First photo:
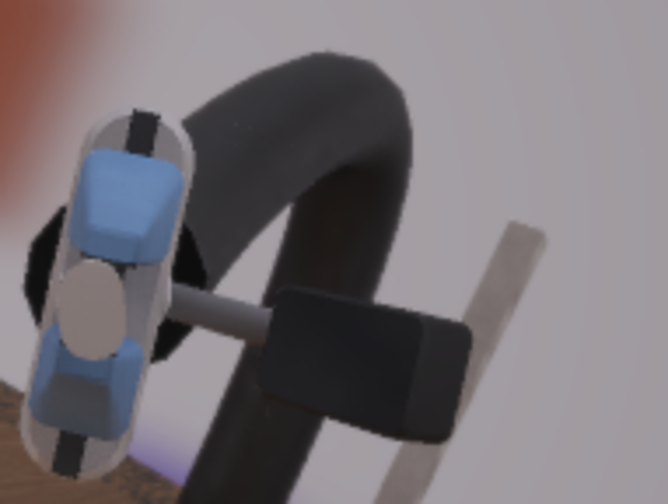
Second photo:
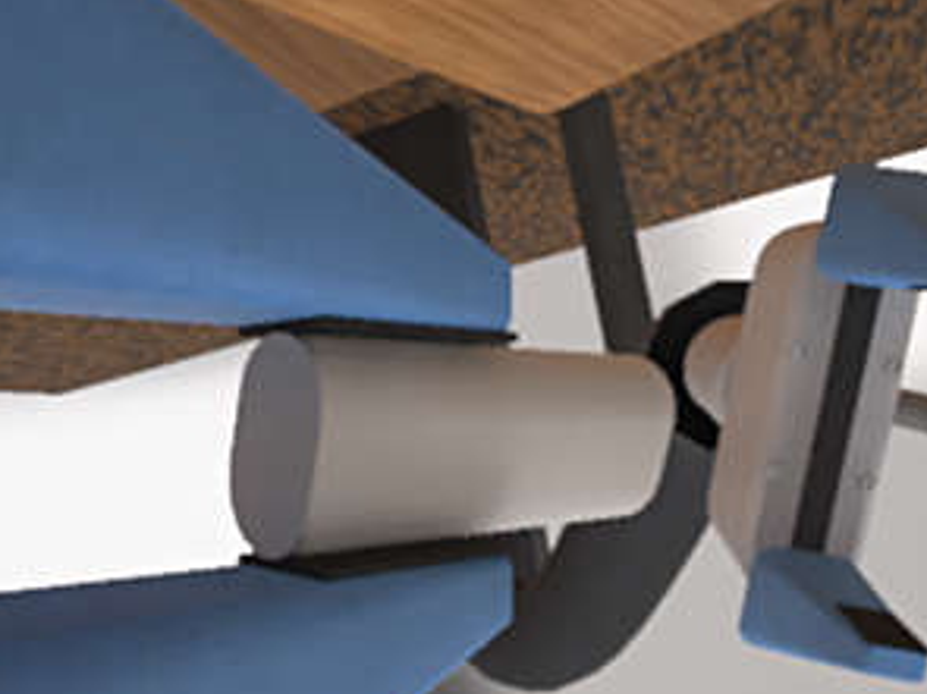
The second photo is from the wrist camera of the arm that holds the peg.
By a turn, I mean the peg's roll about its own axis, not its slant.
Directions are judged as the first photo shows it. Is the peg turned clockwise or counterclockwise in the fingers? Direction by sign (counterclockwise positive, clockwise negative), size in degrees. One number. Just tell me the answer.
16
